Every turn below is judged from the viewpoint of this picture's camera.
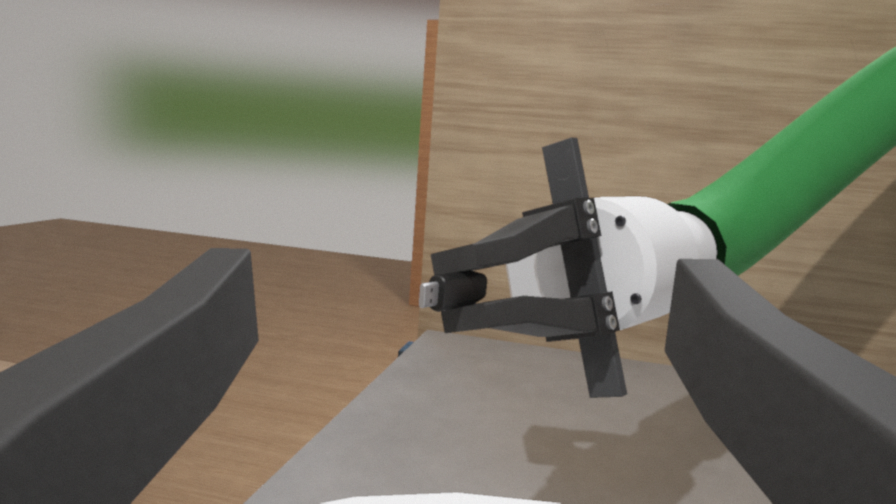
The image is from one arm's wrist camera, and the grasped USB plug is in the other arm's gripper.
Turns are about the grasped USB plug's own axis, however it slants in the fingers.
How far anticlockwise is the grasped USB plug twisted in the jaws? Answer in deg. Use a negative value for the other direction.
-20
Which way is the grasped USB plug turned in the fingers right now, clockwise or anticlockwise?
Clockwise
